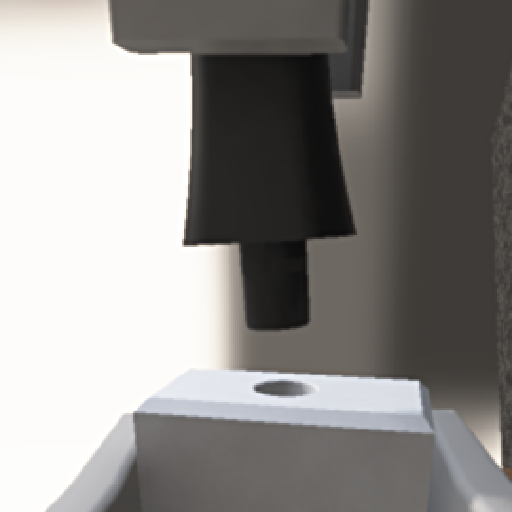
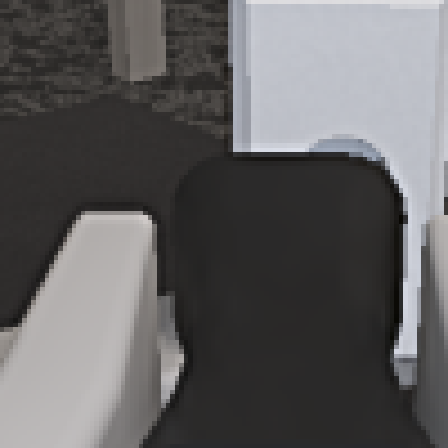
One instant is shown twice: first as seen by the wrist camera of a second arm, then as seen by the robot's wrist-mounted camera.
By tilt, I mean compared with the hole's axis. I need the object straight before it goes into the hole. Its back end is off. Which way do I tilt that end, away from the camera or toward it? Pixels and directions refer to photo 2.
Away from the camera.
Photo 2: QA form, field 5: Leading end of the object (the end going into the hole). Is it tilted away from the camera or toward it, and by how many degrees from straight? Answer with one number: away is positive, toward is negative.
4°
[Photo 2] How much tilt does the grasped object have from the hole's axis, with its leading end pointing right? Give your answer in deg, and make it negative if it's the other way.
0
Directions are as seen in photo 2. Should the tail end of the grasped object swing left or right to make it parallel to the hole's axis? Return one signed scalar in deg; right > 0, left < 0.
0
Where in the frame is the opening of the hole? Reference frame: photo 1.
(285, 387)
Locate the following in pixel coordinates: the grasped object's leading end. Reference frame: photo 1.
(278, 325)
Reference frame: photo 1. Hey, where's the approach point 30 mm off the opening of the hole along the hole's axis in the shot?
(288, 143)
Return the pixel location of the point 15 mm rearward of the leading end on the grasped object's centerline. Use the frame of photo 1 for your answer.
(269, 194)
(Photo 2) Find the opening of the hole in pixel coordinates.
(342, 182)
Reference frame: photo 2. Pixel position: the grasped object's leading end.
(288, 223)
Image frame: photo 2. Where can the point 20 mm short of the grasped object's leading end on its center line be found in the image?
(288, 322)
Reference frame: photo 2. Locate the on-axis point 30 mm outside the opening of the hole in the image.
(356, 347)
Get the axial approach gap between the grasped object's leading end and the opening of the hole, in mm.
9
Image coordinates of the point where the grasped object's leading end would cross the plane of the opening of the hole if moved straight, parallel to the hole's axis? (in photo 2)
(288, 180)
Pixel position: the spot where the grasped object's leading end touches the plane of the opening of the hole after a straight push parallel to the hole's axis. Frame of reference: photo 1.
(277, 397)
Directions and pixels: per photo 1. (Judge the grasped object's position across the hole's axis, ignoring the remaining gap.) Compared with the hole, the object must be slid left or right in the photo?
Right
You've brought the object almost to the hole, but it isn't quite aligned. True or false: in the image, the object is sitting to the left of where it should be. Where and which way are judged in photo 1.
True
